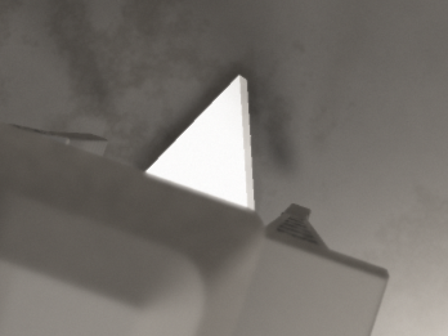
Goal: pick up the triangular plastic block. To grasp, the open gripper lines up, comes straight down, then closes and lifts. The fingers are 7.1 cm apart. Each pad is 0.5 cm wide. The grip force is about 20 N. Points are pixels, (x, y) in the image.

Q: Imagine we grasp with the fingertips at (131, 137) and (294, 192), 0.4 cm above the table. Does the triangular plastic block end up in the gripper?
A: Yes.
